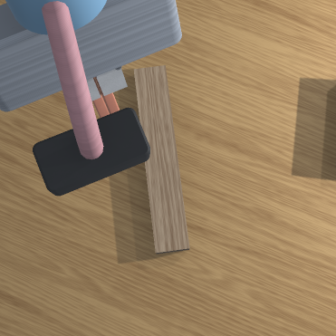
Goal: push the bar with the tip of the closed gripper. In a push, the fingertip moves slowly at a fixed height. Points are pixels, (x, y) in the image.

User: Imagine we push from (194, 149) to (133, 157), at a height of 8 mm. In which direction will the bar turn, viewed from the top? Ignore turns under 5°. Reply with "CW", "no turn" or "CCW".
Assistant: CCW
